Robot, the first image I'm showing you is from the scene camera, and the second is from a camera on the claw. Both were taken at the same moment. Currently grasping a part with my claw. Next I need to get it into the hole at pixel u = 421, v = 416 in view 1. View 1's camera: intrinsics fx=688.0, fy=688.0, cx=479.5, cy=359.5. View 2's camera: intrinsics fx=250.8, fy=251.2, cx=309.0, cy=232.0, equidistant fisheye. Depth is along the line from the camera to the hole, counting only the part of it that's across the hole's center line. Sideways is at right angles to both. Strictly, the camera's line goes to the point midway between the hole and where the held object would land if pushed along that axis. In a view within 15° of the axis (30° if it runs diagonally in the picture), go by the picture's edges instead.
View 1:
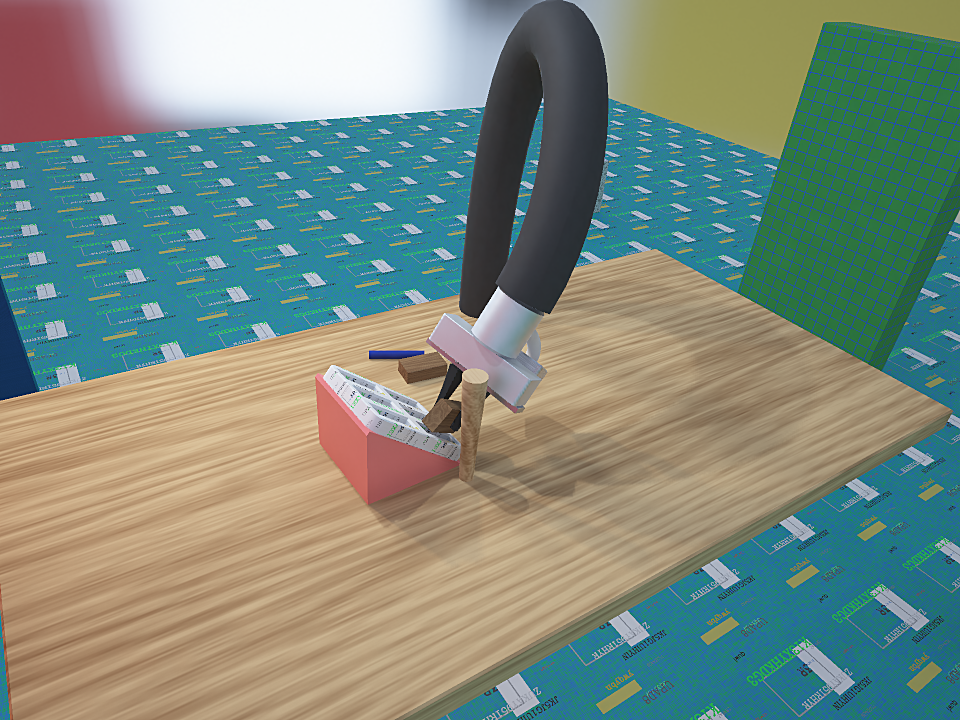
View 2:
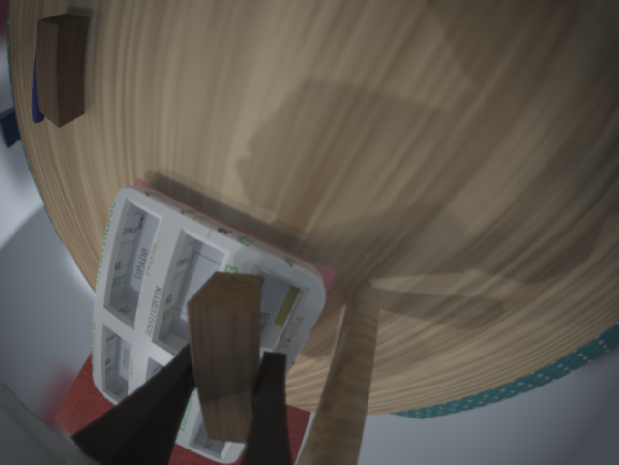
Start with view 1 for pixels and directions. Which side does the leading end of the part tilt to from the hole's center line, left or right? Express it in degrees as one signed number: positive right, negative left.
-6
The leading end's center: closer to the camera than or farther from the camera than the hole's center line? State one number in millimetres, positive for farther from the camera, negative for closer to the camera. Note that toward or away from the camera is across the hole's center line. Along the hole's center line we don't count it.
-16.6
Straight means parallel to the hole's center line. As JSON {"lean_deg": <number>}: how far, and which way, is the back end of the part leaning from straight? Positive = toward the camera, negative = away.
{"lean_deg": 4}
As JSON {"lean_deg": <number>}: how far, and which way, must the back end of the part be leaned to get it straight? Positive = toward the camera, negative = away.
{"lean_deg": -4}
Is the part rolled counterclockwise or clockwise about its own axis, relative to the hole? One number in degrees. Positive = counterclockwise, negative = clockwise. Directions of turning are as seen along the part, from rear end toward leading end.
19
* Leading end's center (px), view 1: [437, 427]
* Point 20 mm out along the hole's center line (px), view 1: [433, 400]
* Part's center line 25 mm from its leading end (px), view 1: [453, 408]
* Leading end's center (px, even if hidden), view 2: [238, 337]
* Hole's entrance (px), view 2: [183, 303]
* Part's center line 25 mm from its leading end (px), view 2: [226, 380]
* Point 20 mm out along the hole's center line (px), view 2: [156, 323]
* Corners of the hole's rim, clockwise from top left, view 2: [184, 234], [223, 254], [188, 360], [155, 340]
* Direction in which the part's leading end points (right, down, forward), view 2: [-0.11, -0.12, 0.99]
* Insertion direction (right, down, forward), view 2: [0.01, -0.08, 1.00]
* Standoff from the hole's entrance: 3.2 mm
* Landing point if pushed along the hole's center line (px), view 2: [241, 333]
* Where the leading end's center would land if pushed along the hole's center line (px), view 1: [435, 430]
